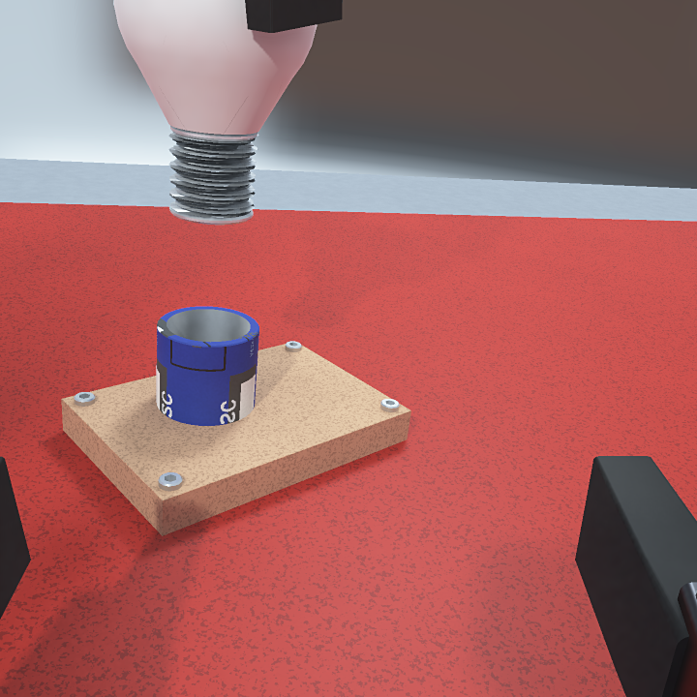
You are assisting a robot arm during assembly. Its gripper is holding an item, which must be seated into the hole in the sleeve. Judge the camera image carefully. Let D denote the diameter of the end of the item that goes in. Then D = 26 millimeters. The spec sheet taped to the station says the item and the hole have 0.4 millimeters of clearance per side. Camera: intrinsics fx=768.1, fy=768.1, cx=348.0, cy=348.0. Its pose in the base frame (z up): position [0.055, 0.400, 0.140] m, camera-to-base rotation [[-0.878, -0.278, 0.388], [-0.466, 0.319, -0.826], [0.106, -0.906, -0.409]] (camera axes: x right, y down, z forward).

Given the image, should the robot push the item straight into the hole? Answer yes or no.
Yes. It's lined up and straight, so slide it straight in.
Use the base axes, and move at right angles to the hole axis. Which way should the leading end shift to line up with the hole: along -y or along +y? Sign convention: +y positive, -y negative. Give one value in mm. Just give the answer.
0.0
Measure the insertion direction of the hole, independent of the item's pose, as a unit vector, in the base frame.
[0.00, 0.00, -1.00]
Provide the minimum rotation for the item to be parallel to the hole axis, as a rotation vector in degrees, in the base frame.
[0, -1, 0]
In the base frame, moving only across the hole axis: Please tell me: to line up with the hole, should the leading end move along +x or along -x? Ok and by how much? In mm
0.3 mm -x
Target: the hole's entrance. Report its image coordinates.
(208,324)
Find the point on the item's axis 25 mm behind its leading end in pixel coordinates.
(214,130)
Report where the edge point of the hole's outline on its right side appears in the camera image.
(250,326)
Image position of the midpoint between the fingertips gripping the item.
(219,12)
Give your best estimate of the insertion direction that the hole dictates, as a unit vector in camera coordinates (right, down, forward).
[-0.11, 0.91, 0.41]
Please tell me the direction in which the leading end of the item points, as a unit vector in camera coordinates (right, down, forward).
[-0.10, 0.91, 0.40]
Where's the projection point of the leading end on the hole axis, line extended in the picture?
(212,214)
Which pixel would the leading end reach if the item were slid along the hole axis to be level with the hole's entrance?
(208,324)
